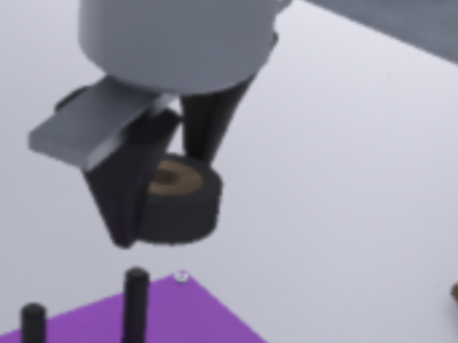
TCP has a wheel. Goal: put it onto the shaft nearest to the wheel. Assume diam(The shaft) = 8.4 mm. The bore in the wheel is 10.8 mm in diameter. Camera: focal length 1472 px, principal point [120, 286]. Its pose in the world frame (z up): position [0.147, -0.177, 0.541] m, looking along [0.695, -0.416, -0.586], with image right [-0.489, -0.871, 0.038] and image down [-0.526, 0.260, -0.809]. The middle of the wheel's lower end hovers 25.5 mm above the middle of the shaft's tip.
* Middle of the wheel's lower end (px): [159, 218]
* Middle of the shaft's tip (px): [137, 271]
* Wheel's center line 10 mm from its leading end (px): [162, 189]
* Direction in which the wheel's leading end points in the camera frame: [-0.10, 0.85, 0.51]
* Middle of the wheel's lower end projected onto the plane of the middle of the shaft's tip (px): [155, 284]

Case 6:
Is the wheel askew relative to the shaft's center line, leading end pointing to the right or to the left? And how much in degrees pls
3 degrees left

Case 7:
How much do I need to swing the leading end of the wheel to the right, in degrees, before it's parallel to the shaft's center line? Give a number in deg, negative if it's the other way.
+3

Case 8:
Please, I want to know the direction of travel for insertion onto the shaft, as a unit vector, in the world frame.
[0.00, 0.00, -1.00]

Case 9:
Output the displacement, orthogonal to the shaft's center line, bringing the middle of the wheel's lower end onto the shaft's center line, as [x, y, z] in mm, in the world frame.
[9.0, 1.4, 0.0]

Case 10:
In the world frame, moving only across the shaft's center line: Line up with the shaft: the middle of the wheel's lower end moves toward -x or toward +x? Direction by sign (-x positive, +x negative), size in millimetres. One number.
-9.0

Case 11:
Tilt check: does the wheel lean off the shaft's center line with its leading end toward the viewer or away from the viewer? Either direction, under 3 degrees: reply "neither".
Toward

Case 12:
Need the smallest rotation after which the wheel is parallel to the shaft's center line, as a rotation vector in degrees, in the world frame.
[-5, -3, 0]

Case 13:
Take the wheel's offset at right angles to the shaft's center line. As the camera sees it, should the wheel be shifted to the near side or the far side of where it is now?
the far side

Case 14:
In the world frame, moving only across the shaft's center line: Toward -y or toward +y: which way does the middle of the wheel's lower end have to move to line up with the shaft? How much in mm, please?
1.4 mm +y
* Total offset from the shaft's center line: 9.1 mm
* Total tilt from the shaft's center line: 6 degrees
